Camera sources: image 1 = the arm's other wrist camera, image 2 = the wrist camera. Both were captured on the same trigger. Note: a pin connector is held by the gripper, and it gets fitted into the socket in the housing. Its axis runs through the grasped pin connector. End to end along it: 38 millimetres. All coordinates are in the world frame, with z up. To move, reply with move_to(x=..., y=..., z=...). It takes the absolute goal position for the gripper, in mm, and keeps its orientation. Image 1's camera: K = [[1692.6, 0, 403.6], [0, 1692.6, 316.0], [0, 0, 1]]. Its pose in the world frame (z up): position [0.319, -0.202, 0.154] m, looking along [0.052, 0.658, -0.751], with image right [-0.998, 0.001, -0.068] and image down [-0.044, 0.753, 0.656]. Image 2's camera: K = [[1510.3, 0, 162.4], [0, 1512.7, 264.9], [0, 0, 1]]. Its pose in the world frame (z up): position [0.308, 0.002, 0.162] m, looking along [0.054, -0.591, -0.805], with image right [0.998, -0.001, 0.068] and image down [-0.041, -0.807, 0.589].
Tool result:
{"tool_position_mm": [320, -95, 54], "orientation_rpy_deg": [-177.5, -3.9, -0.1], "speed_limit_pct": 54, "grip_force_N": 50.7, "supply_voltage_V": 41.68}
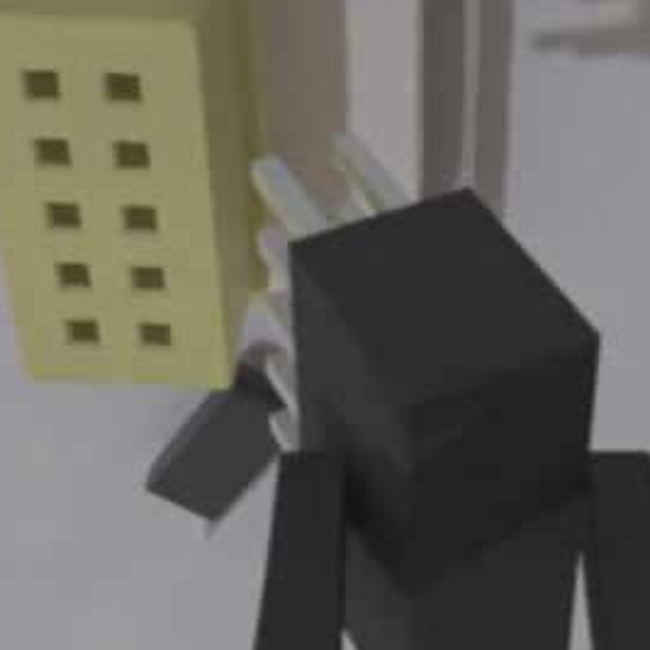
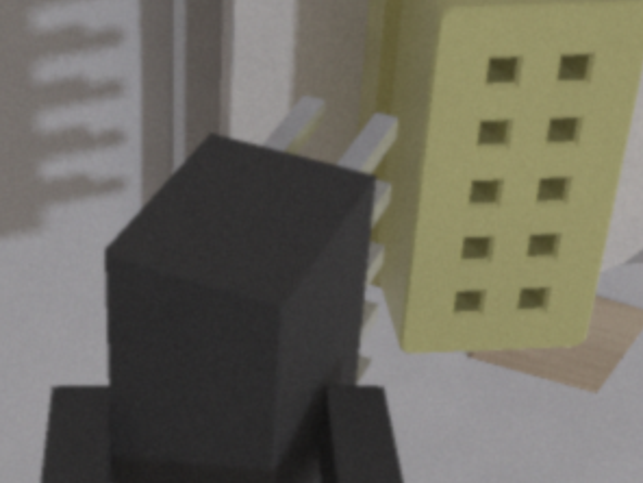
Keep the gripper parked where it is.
move_to(x=320, y=-95, z=54)
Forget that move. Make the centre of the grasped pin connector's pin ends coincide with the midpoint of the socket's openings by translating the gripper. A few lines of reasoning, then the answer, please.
Now at [320, -95, 54]
Move by [23, -1, -9]
x: 320 + 23 = 343
y: -95 - 1 = -96
z: 54 - 9 = 45
=> move_to(x=343, y=-96, z=45)
